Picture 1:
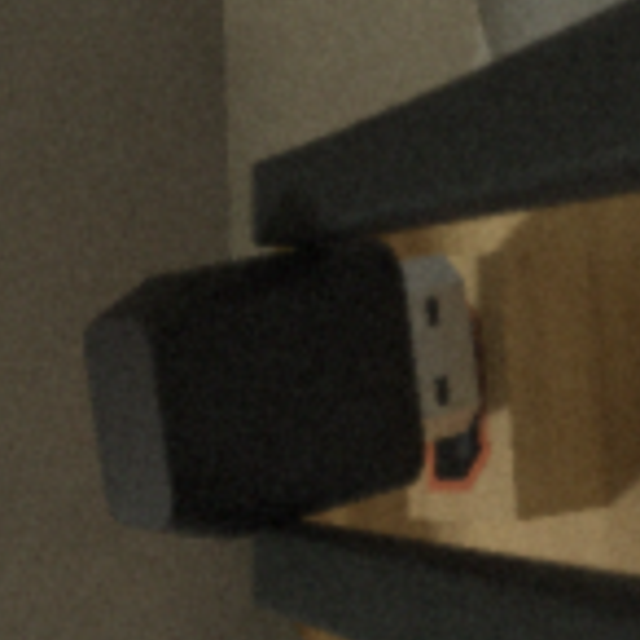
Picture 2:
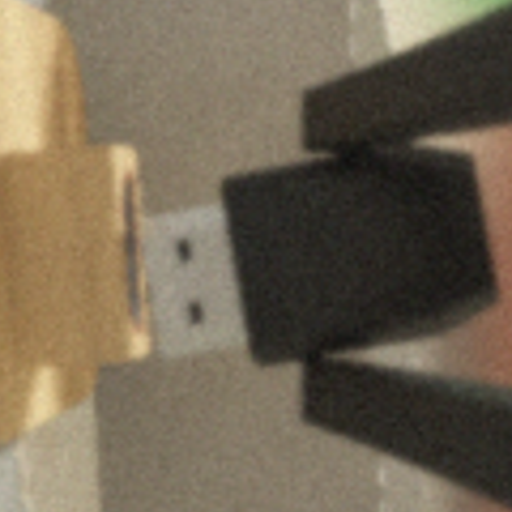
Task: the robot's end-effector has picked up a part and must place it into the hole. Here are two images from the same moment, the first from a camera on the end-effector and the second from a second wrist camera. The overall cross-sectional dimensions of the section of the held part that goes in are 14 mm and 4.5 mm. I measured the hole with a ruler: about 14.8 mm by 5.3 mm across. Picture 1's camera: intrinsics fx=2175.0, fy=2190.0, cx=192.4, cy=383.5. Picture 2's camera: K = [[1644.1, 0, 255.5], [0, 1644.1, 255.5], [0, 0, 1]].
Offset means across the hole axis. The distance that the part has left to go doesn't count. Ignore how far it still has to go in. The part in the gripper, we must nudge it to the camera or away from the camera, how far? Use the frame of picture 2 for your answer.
Away from the camera, 2 mm.

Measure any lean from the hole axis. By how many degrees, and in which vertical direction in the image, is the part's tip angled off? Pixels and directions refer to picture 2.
7° down

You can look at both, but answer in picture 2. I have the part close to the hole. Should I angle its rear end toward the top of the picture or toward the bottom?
Bottom

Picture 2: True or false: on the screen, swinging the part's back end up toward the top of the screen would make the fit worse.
True

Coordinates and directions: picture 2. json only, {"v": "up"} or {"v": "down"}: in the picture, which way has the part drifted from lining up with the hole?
{"v": "down"}
